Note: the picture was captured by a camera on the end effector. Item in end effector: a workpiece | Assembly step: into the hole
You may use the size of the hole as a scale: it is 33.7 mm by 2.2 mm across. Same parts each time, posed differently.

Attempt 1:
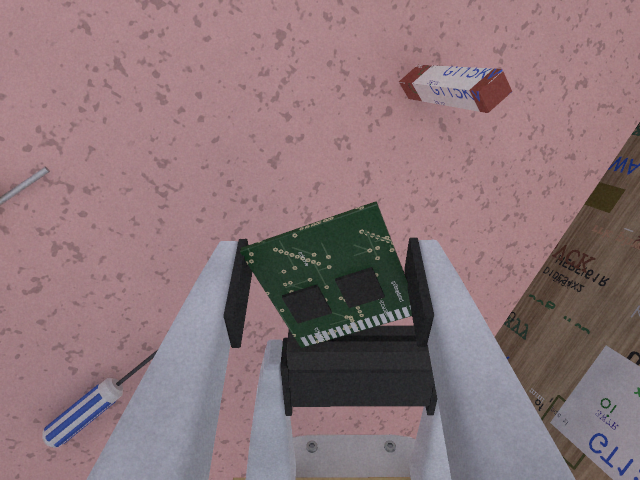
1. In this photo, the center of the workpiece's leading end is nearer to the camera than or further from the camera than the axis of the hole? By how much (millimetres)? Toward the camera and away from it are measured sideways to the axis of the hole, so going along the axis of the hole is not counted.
nearer, 3.1 mm
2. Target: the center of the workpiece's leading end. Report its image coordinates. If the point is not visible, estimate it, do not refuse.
(358, 329)
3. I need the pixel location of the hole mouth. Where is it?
(362, 338)

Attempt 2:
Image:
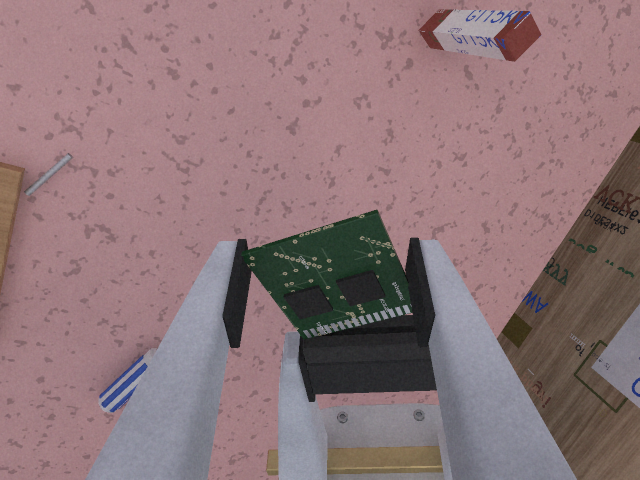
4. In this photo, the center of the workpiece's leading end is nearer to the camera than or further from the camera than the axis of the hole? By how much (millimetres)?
nearer, 1.0 mm
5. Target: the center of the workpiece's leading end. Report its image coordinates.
(360, 323)
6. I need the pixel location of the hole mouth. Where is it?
(377, 330)

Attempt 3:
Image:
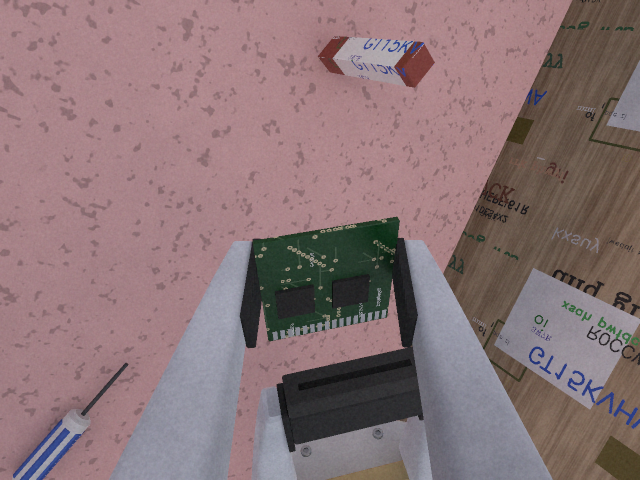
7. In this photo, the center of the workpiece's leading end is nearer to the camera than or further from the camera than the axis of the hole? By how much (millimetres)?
further, 4.8 mm
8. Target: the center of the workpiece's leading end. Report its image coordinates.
(328, 327)
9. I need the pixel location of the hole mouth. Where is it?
(355, 374)

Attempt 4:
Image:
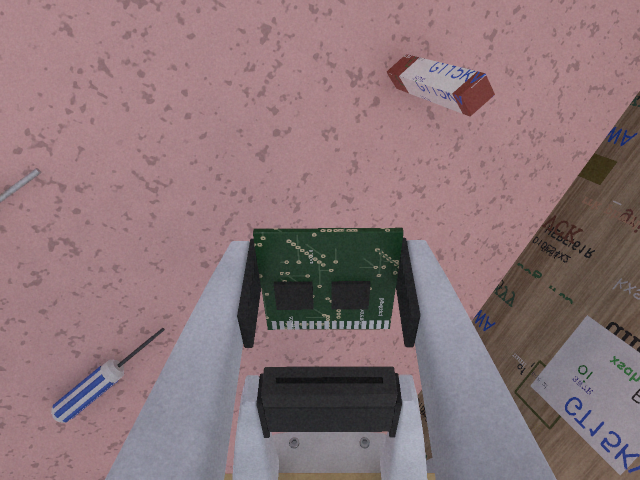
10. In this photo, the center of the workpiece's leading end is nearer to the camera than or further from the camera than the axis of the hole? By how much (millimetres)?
0.0 mm
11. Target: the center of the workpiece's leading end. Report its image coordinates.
(328, 327)
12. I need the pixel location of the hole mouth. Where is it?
(329, 380)

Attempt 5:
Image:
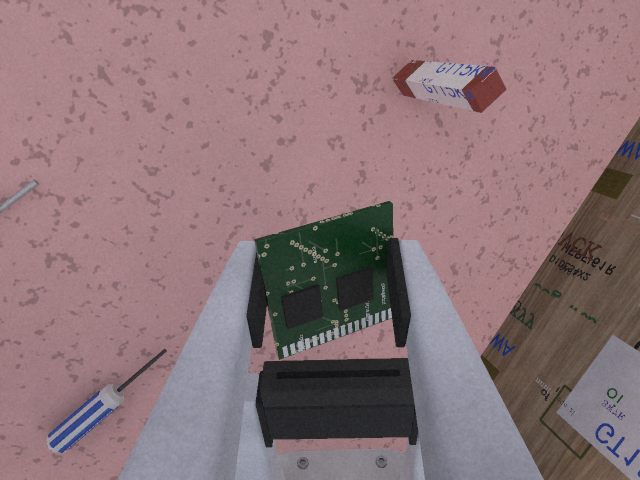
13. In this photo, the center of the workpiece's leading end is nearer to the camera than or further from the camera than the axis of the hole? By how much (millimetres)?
further, 3.8 mm
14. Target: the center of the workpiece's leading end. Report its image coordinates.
(337, 336)
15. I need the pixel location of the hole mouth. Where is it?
(338, 374)

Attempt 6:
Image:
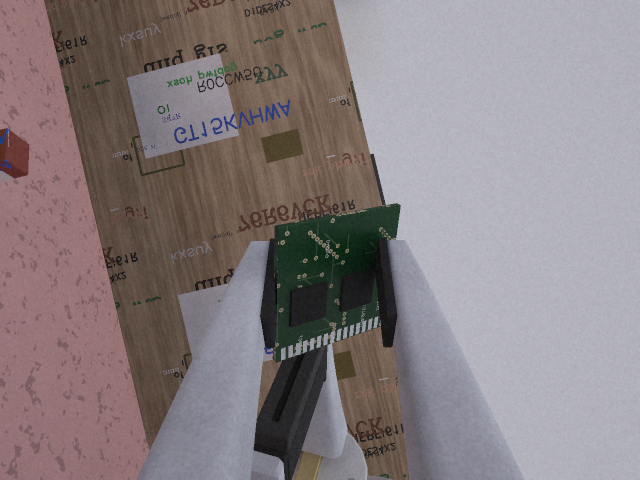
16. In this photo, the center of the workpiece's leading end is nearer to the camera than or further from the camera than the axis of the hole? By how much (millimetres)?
nearer, 9.2 mm
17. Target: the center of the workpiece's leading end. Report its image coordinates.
(331, 341)
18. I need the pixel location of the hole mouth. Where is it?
(293, 373)
